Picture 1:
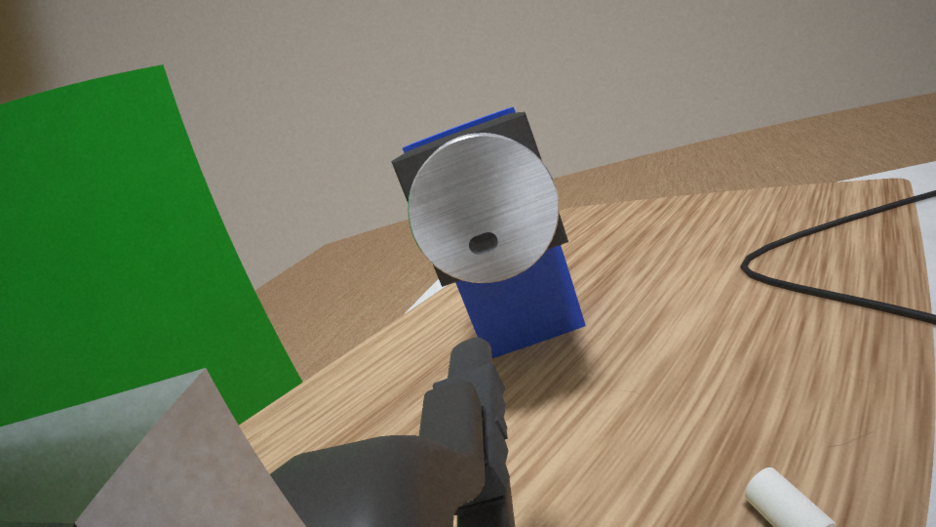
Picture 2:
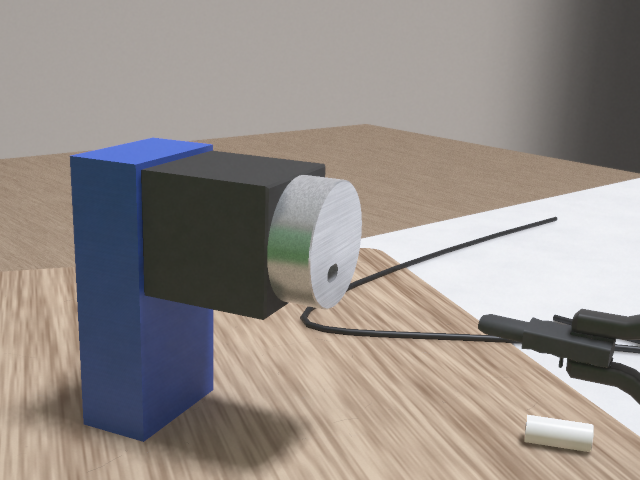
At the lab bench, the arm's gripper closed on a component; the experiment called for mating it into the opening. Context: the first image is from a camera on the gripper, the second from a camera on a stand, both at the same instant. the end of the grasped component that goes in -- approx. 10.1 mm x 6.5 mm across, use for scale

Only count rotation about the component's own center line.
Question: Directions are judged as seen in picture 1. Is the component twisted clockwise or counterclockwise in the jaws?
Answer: Counterclockwise

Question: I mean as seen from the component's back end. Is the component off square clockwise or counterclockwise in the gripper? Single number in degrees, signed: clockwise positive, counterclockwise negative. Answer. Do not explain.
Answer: -6

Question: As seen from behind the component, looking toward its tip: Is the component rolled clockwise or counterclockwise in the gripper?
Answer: Counterclockwise
